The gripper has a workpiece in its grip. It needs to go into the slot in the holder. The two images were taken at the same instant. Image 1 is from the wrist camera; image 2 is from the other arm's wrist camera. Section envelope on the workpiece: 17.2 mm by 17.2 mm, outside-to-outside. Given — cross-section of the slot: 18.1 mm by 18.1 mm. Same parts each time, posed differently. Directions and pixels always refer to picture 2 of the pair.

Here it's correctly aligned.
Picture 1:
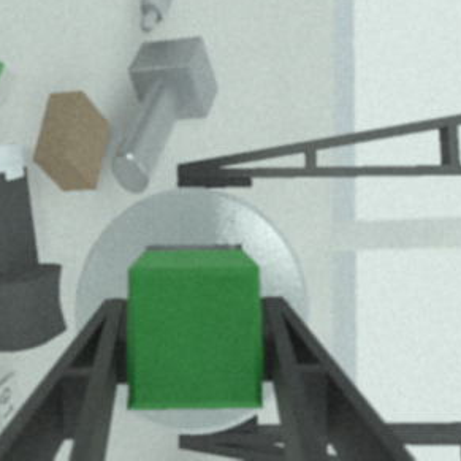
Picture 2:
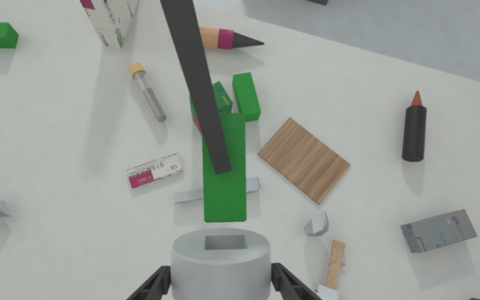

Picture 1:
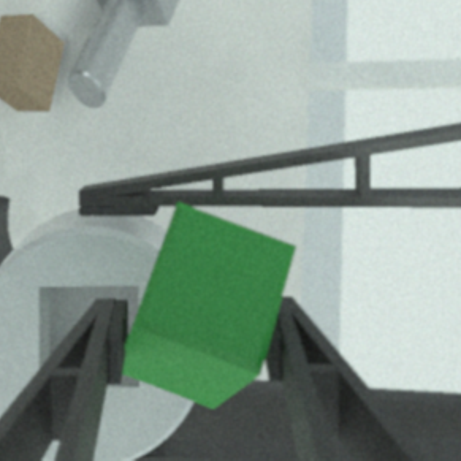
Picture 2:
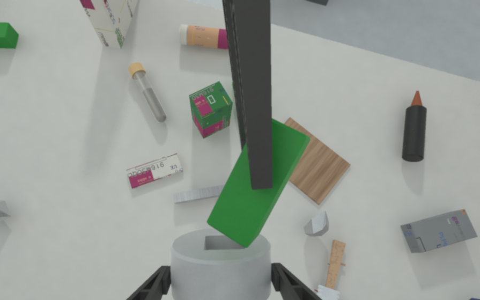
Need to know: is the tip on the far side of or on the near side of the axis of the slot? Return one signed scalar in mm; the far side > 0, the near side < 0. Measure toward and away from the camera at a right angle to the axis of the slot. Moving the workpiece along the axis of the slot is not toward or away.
-16.7
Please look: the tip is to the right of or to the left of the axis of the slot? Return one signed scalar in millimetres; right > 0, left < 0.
3.0
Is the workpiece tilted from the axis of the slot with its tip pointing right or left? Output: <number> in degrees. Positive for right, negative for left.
-27

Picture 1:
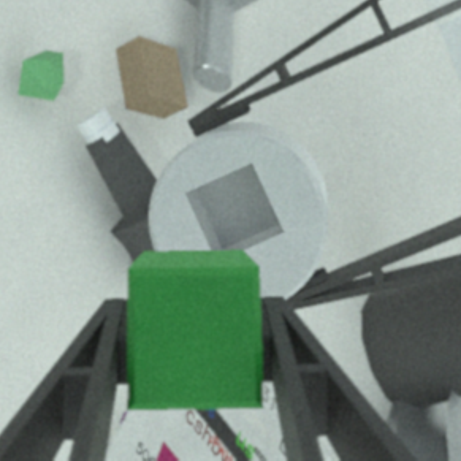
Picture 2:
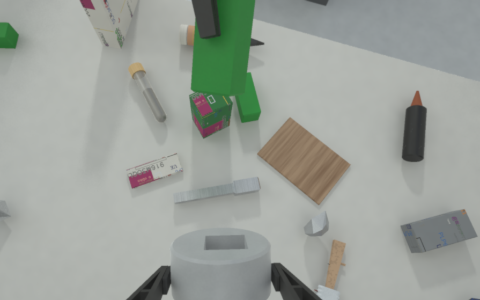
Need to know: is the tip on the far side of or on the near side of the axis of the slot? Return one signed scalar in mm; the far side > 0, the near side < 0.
0.9
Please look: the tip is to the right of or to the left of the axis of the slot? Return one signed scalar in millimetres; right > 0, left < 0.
-1.7
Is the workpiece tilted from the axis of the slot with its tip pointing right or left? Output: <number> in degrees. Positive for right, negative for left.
-7

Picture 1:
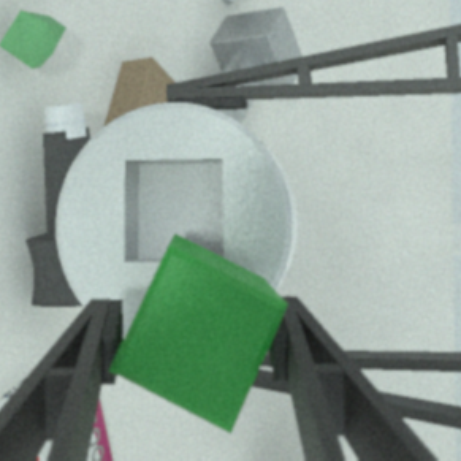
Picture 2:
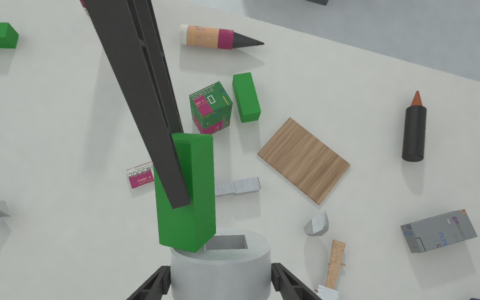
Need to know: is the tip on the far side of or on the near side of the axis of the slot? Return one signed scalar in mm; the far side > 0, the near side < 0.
-4.0
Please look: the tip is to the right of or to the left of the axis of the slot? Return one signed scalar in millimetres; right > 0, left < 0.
-15.6
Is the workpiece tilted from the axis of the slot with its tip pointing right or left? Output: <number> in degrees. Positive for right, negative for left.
1

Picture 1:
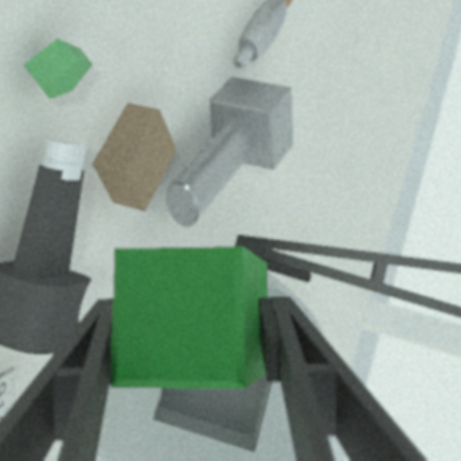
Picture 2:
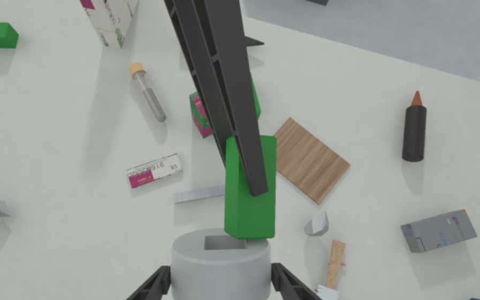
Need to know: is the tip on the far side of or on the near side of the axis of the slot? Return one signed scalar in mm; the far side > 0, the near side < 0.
3.3
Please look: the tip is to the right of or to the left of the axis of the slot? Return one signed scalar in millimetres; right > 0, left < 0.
10.1
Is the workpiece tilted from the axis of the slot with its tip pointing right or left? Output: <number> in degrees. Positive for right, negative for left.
-2
